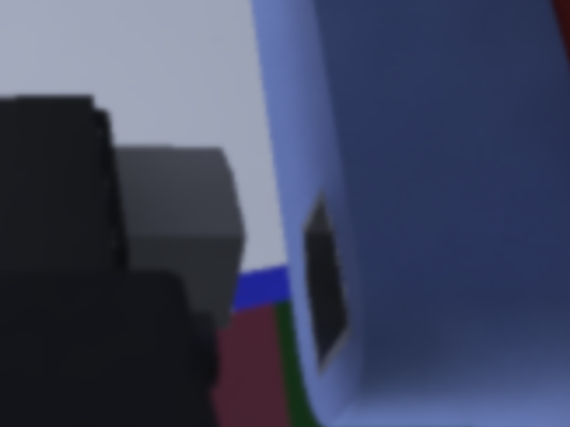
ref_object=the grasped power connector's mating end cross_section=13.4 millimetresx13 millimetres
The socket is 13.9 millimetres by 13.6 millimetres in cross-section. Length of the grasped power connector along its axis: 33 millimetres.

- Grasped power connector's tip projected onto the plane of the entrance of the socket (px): [339, 230]
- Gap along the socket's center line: 11 mm
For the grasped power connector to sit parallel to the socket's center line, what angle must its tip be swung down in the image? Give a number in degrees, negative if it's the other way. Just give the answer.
-0.6
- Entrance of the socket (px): [322, 279]
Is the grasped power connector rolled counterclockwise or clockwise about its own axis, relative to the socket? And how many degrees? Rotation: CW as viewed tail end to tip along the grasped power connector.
Counterclockwise, 19.5°
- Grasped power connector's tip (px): [227, 229]
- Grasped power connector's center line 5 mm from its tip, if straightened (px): [175, 229]
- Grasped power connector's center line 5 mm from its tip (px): [175, 229]
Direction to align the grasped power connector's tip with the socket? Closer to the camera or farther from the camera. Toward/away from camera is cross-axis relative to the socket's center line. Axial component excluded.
Farther
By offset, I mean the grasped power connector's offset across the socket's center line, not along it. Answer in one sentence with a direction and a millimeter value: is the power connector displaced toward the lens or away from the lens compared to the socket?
It is displaced 8 mm toward the lens.
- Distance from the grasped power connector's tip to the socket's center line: 9 mm
